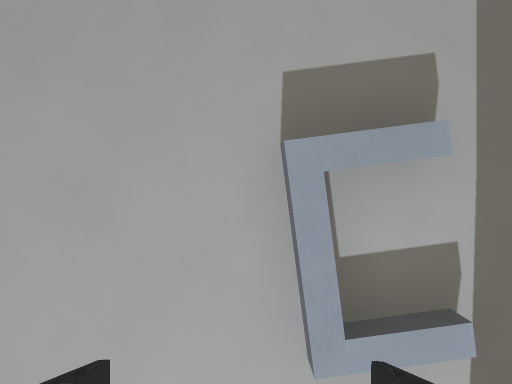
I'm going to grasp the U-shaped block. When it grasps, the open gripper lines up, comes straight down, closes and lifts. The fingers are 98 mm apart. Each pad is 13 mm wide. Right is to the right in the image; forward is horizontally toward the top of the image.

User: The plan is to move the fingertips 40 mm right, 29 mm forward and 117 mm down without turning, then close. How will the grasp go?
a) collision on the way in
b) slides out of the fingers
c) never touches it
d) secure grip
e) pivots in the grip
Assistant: d
